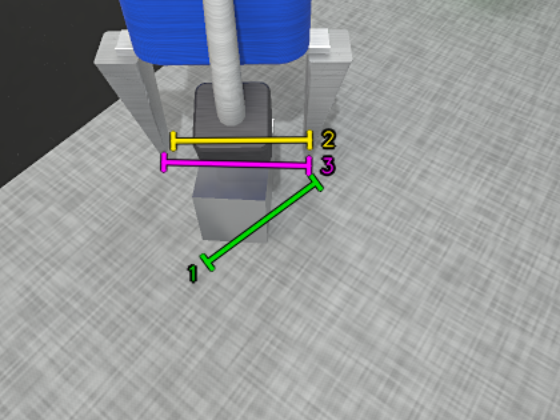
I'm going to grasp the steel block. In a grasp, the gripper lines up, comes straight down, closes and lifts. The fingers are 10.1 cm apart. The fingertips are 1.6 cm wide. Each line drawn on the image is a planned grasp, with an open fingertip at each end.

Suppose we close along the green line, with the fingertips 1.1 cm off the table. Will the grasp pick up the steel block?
No
